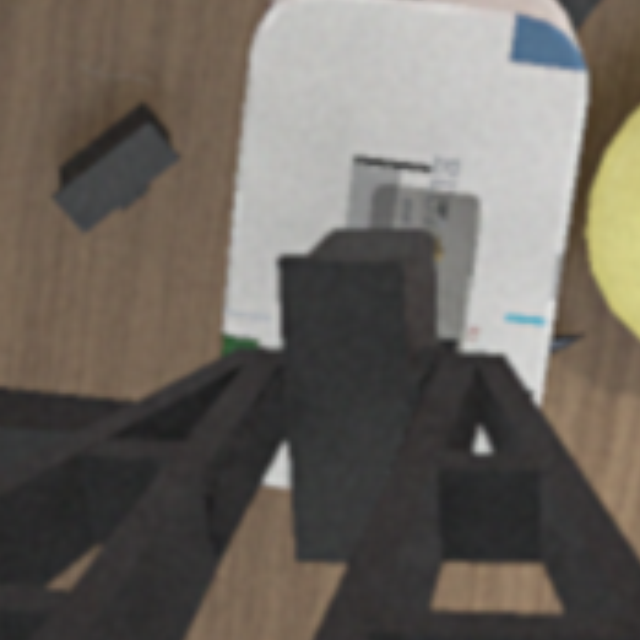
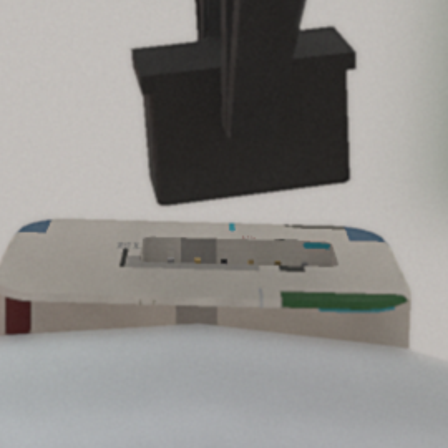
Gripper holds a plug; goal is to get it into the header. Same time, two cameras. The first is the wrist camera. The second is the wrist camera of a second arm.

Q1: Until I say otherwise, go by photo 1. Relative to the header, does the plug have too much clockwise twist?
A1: No.
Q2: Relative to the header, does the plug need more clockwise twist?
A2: Yes.
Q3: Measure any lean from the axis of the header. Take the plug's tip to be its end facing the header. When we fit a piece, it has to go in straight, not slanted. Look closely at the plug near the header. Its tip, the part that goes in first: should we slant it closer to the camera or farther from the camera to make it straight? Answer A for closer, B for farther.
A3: A
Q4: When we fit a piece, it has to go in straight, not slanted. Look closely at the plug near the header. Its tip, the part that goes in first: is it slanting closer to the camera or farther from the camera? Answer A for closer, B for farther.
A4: B
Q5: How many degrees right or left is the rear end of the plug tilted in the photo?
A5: 10° left.
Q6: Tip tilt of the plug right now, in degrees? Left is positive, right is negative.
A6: -10°
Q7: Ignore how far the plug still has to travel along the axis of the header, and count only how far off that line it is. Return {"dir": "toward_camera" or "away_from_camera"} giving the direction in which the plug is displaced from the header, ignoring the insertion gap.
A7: {"dir": "away_from_camera"}
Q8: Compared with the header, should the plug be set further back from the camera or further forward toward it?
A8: Further forward
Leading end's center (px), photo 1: (386,359)
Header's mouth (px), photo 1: (413,312)
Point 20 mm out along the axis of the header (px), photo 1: (413,411)
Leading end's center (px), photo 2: (248,179)
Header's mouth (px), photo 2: (238,251)
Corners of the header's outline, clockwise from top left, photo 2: (143,236), (331,241), (339,267), (138,261)
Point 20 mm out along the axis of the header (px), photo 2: (243,73)
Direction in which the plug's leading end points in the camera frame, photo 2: [0.06, 0.96, 0.28]
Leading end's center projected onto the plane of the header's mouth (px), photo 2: (246,257)
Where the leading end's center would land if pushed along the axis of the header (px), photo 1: (388,319)
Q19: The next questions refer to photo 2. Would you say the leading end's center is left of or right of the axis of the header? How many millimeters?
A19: Right, 0.9 mm
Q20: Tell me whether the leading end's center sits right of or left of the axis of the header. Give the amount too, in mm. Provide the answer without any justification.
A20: Right, 0.9 mm
